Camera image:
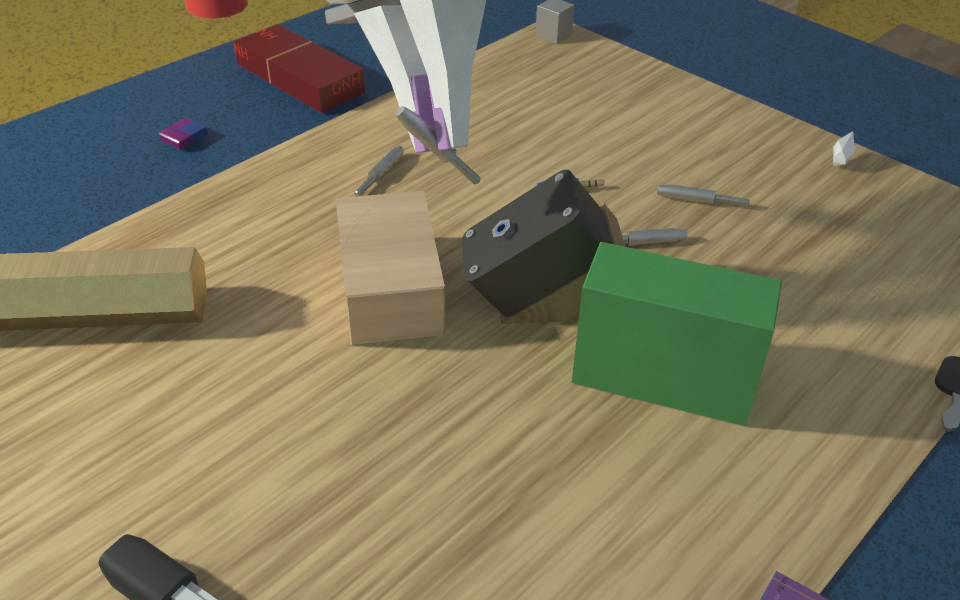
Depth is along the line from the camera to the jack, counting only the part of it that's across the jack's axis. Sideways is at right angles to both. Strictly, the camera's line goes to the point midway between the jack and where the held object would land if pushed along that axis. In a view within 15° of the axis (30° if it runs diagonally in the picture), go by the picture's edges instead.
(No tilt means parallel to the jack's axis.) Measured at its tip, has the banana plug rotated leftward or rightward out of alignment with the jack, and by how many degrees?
Rightward, 5°
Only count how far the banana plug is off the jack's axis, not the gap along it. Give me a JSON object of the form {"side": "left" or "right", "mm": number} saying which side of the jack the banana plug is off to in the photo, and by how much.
{"side": "right", "mm": 6}
